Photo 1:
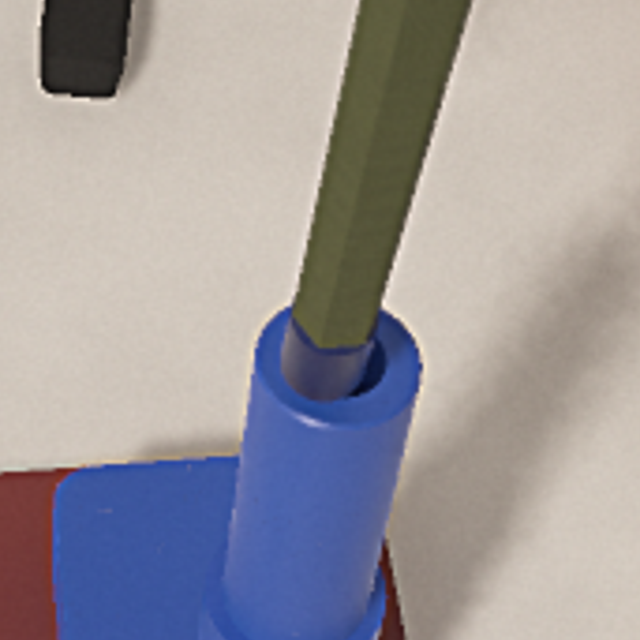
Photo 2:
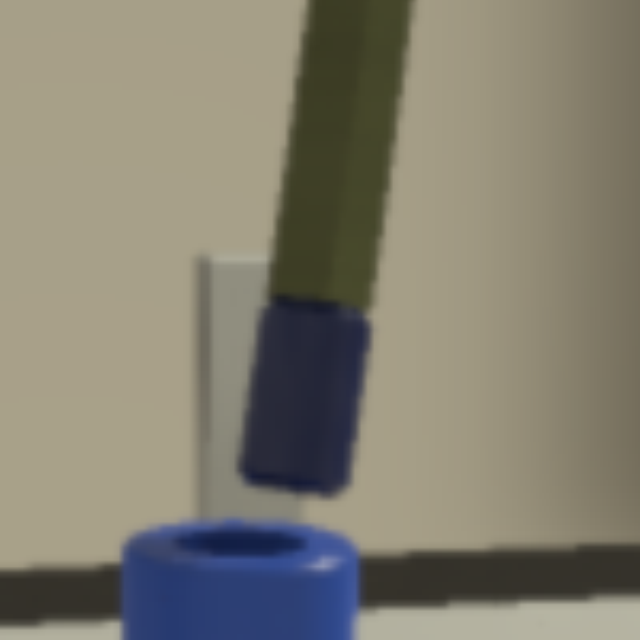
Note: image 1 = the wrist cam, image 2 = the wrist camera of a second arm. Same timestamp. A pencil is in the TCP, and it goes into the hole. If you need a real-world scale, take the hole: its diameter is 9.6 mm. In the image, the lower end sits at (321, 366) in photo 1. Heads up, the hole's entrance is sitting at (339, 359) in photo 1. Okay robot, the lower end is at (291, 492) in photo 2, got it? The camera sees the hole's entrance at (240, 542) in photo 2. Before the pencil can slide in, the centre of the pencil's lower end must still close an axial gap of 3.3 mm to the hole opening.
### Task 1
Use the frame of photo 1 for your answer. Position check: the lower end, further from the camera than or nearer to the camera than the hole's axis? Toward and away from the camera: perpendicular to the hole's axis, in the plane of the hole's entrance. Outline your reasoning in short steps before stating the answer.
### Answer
Photo 1: lower end at (321, 366), hole at (339, 359)
Photo 2: lower end at (291, 492), hole at (240, 542)
Let g be the gap along the axis, d the offset away from photo 1's camera, and s the offset to the right in photo 1
s ≈ -1.6 mm
In photo 1 it looks -1.0 mm out along the axis: 0.6 g + 0.8 d = -1.0
In photo 2 it looks 3.7 mm out along the axis: 0.98 g - 0.16 d + 0.13 s = 3.7
Solving: g = 3.4 mm, d = -3.8 mm
Answer: Nearer
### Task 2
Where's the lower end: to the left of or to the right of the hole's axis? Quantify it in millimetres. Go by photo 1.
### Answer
1.6 mm left
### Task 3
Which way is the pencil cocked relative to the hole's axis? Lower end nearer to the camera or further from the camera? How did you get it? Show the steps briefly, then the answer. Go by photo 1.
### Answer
Lower end at (321, 366)
50 mm back along its center line: (383, 130)
If it were straight, that would be at (386, 4)
The difference has a component of 110.2 px nearer to the camera
At about 8.92 px/mm, that's 110.2 / 8.92 = 12.4 mm
Its top leans asin(12.4 / 50) = 14° that way, so its lower end points further from the camera
Answer: Further
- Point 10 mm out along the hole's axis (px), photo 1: (350, 298)
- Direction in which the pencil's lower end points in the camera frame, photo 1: [-0.17, 0.40, 0.90]
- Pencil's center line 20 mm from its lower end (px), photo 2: (329, 220)
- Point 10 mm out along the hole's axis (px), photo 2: (241, 405)
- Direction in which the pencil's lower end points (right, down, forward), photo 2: [-0.14, 0.99, 0.07]
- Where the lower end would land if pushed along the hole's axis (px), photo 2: (290, 537)
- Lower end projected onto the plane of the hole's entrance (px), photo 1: (318, 386)
